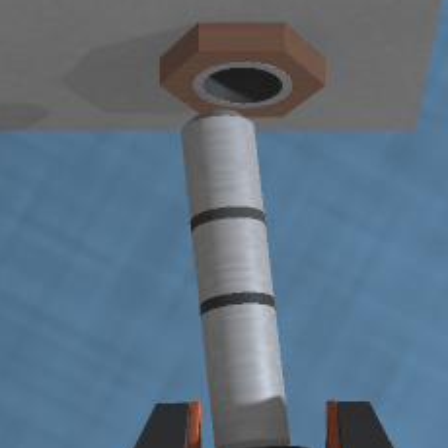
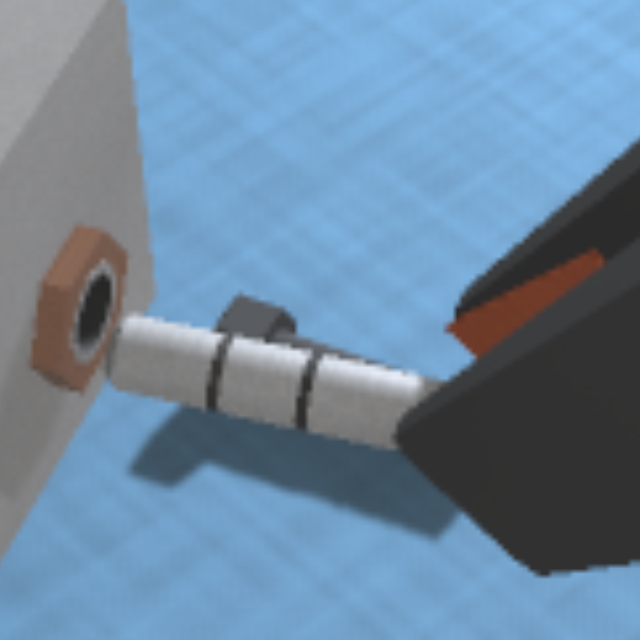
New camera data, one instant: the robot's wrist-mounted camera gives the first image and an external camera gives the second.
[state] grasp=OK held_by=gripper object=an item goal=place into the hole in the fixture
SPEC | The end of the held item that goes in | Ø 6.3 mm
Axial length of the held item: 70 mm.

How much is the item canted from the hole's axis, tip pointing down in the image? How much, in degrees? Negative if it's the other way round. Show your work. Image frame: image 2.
Tip at [112, 349]
20 mm back along its center line: [346, 399]
If it were straight, that would be at [338, 406]
The difference has a component of 8.3 px up in the image
At about 12.36 px/mm, that's 8.3 / 12.36 = 0.7 mm
Its back end leans asin(0.7 / 20) = 2° that way, so its tip points down in the image
Final answer: 2
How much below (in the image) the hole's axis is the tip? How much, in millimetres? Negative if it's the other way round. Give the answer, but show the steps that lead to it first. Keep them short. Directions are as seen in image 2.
Tip at [112, 349], hole at [93, 312]
Gap along the axis ≈ 2.6 mm
Pushed straight in, it lands at [83, 342]
Its miss has a component of 31.5 px down in the image
Scale that way ≈ 12.15 px/mm
Offset = 31.5 / 12.15 = 2.6 mm
Final answer: 2.6
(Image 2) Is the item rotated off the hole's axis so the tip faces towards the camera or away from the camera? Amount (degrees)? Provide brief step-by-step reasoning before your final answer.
If it were straight, the item would be seen about 71° from end-on
It's seen about 77° from end-on
Its back end leans 77 - 71 = 6° away from the camera, so its tip points towards the camera
Final answer: 6° towards
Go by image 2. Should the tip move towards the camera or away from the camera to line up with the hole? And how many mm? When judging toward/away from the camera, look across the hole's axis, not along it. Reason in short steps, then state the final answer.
Image 2: tip at [112, 349], hole at [93, 312]
Image 1: tip at [216, 119], hole at [242, 85]
Let g be the gap along the axis, d the offset away from image 2's camera, and s the offset downward in image 2
s ≈ 2.6 mm
In image 2 it looks 2.3 mm out along the axis: 0.94 g + 0.34 d = 2.3
In image 1 it looks -2.3 mm across the axis (right is positive): 0.66 d - 0.75 s = -2.3
Solving: g = 2.6 mm, d = -0.5 mm
Final answer: 0.5 mm away
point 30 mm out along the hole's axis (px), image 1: [244, 420]
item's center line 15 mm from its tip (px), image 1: [234, 285]
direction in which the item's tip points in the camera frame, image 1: [-0.12, -0.98, 0.16]
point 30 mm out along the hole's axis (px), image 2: [433, 396]
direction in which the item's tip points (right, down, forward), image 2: [-0.97, -0.19, 0.13]
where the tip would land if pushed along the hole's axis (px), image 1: [216, 92]
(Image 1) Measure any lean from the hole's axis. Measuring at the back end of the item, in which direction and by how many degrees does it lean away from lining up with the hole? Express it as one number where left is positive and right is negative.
-6°
